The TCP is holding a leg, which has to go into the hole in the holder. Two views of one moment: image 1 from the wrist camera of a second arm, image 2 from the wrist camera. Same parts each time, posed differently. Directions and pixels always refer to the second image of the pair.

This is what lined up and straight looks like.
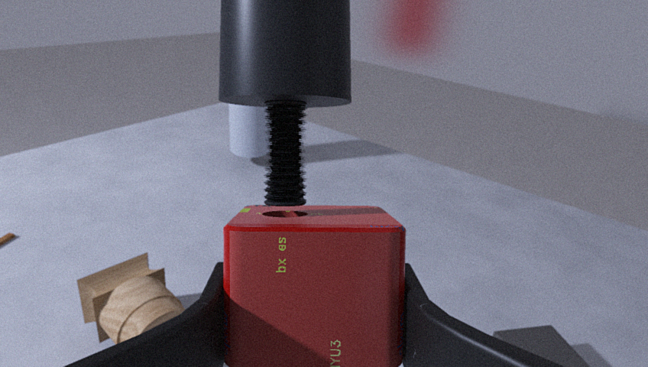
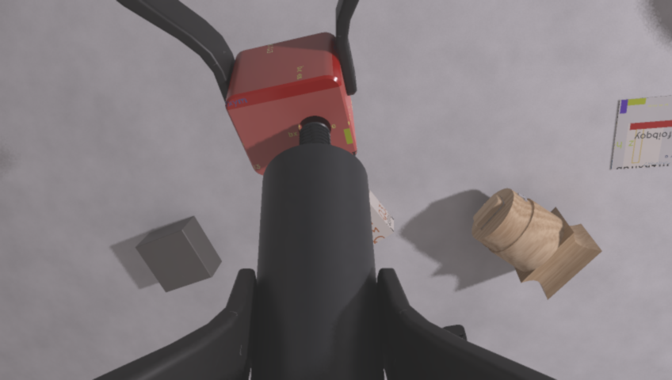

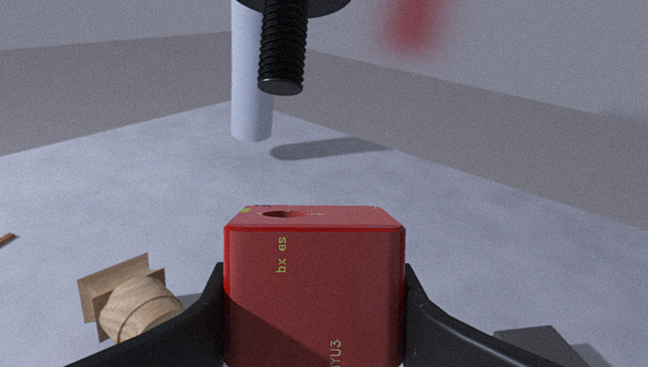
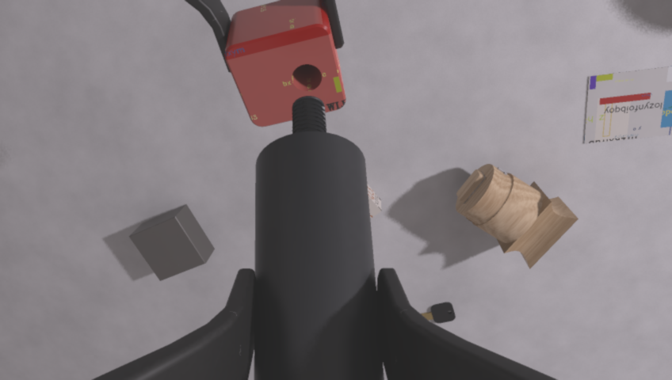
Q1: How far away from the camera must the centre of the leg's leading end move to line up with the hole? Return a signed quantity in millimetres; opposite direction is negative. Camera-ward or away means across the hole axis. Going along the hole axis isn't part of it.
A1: +6.0
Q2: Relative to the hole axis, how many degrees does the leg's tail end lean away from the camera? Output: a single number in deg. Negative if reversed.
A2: +11
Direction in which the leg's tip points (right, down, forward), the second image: [-0.05, -0.82, 0.57]

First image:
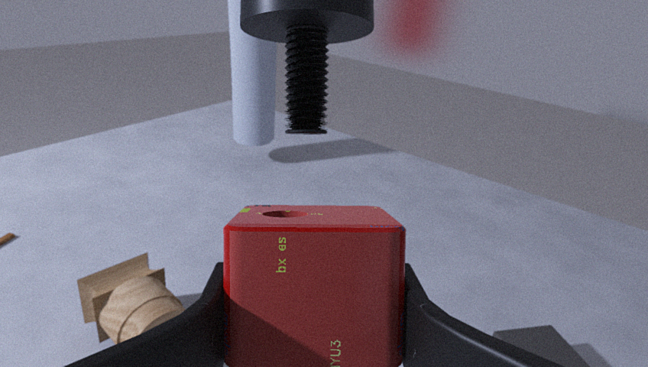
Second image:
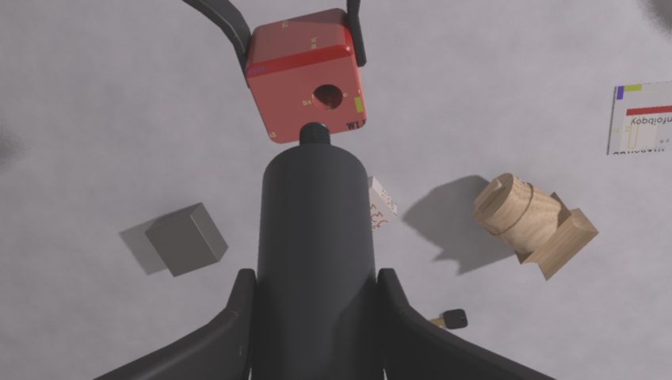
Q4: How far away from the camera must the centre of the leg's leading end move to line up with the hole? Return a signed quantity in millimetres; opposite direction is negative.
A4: -1.2
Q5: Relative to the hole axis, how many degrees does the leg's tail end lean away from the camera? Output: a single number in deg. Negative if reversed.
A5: 0
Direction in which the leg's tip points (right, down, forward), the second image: [-0.03, -0.70, 0.71]

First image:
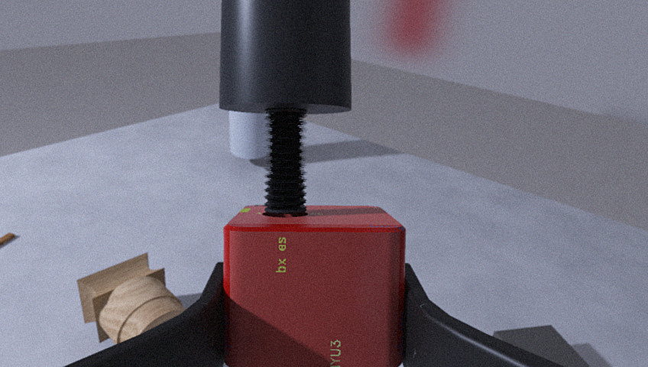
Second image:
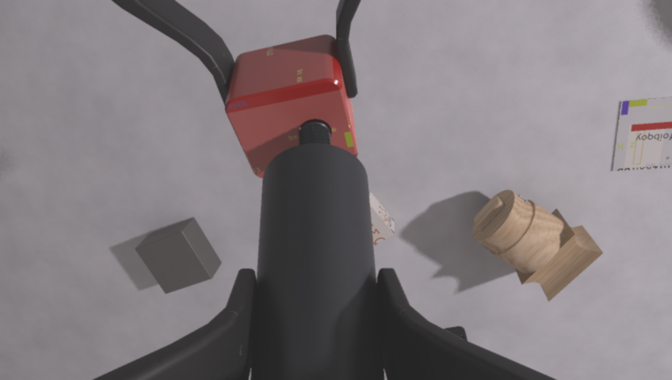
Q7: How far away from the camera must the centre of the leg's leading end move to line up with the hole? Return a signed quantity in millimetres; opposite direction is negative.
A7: 0.0
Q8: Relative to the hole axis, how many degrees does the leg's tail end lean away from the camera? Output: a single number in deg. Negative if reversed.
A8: 0
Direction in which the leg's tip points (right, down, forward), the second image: [-0.03, -0.70, 0.71]

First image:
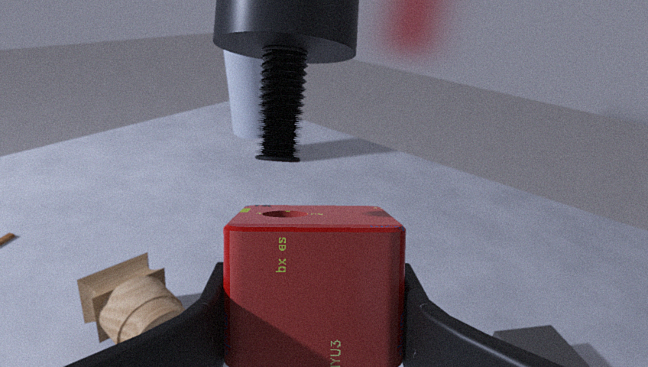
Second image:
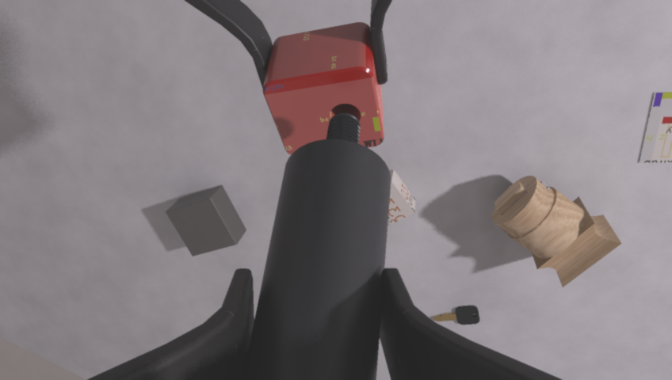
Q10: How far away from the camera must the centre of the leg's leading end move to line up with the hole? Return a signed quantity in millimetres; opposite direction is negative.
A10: +6.5
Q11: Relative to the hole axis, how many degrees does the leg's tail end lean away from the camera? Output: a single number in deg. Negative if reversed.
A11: 0
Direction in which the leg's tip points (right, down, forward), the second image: [0.11, -0.74, 0.66]
